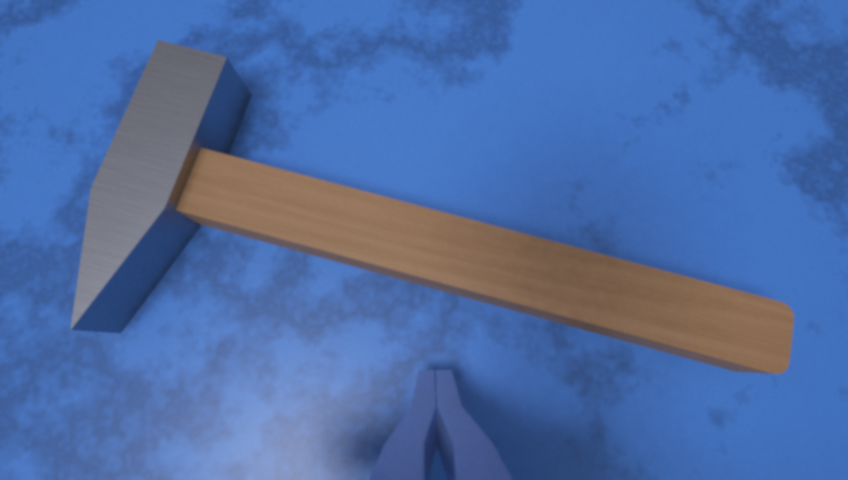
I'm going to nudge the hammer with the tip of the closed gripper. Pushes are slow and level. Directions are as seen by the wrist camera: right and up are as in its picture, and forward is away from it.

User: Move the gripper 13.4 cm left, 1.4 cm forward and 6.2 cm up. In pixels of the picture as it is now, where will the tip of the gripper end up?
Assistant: [48, 200]

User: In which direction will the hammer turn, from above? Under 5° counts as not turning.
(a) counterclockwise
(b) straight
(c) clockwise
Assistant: c
